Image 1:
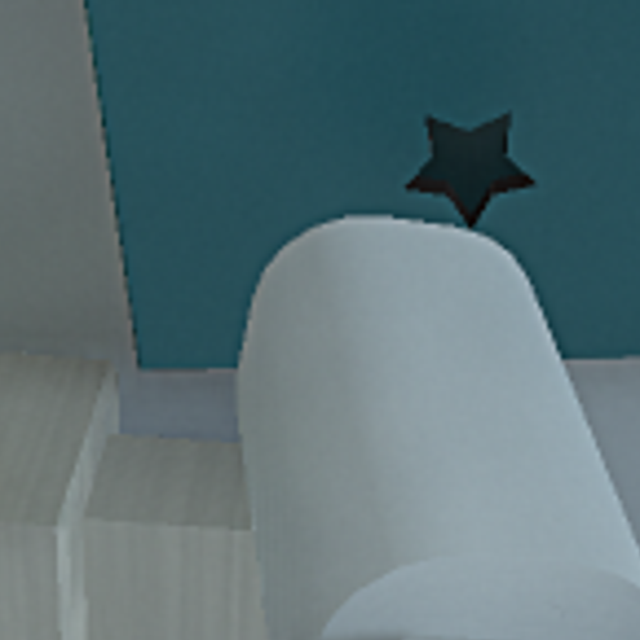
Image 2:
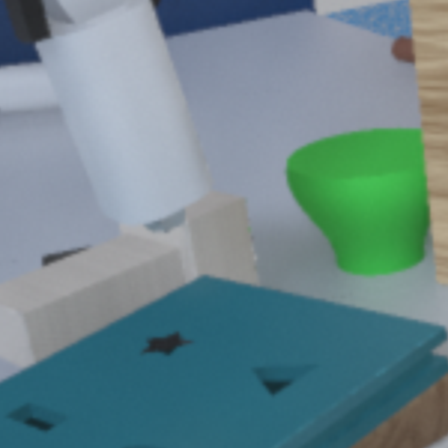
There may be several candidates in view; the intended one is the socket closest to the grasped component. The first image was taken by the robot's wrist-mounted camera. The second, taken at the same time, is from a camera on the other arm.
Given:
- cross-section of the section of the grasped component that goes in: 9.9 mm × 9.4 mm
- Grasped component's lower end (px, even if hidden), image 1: [371, 307]
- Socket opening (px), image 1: [469, 167]
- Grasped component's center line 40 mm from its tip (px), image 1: [455, 620]
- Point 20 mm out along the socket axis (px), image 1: [468, 266]
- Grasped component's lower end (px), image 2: [168, 226]
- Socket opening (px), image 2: [165, 344]
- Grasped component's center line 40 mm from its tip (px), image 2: [104, 53]
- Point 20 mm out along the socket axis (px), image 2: [149, 259]
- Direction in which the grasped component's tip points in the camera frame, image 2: [0.27, 0.86, 0.44]
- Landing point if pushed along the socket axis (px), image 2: [187, 328]
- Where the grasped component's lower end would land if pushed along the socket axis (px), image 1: [384, 181]
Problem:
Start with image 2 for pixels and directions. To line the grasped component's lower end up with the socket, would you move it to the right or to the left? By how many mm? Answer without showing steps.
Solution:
Left, 5.3 mm
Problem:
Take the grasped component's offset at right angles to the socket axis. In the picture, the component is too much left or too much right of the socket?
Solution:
Too much right
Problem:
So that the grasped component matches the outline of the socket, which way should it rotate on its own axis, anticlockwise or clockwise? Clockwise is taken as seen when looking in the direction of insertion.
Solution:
Anticlockwise
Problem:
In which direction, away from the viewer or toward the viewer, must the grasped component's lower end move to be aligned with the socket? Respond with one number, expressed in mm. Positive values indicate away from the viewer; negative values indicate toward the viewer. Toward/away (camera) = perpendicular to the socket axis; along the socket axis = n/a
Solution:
-5.9
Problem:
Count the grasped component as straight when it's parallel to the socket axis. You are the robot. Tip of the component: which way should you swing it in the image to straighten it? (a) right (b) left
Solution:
b
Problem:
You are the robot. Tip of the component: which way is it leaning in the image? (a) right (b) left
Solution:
a
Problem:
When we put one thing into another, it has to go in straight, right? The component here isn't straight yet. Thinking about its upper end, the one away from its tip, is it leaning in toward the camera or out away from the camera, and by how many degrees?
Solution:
In toward the camera, 5 degrees.
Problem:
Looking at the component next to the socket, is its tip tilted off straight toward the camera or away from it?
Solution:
Its tip is tilted off away from the camera.
